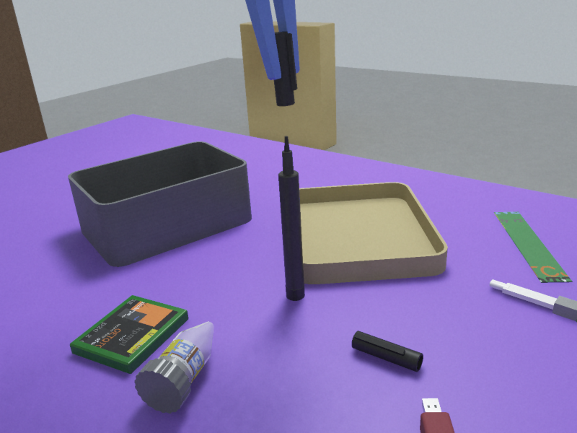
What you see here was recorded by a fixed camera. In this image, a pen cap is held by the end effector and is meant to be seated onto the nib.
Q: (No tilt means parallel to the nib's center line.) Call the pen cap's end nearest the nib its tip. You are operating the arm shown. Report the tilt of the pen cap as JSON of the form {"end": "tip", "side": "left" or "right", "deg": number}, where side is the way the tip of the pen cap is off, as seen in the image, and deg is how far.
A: {"end": "tip", "side": "right", "deg": 3}
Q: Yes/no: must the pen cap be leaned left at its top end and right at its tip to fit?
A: no
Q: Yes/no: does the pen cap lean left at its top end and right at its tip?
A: yes
